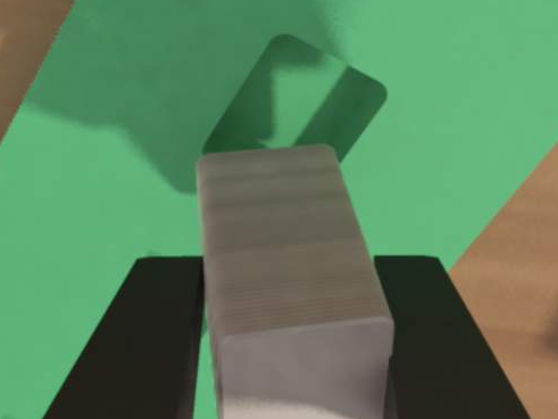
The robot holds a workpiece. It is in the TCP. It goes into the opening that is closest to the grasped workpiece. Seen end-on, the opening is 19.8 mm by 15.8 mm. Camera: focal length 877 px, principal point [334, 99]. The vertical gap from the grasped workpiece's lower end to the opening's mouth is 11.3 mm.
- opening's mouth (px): [293, 123]
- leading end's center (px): [266, 216]
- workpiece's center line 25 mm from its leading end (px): [304, 397]
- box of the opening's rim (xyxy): [196, 27, 394, 208]
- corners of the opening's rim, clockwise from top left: [278, 27], [394, 89], [307, 208], [196, 156]
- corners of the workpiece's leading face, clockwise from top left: [194, 152], [335, 140], [329, 272], [202, 286]
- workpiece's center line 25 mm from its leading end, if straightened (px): [267, 389]
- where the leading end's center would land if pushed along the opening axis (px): [266, 161]

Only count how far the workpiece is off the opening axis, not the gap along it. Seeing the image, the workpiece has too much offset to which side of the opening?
The left

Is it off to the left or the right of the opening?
left

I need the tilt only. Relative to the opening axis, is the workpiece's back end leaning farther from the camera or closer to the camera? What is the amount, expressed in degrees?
farther, 3°

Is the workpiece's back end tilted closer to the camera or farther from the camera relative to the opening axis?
farther

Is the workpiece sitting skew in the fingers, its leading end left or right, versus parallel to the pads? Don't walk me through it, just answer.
left

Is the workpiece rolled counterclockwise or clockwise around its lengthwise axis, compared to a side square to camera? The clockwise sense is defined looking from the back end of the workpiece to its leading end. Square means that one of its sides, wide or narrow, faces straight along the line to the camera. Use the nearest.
clockwise

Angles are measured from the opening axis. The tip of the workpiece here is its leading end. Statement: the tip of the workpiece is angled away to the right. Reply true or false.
false

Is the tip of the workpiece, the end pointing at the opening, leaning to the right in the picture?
No

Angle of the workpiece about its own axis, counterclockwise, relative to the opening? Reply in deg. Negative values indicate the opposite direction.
31

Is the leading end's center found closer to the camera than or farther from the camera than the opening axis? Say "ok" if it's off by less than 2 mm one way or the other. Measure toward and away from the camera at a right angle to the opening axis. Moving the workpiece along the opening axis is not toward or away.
farther

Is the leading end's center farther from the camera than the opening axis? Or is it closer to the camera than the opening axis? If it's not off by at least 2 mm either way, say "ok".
farther
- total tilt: 8°
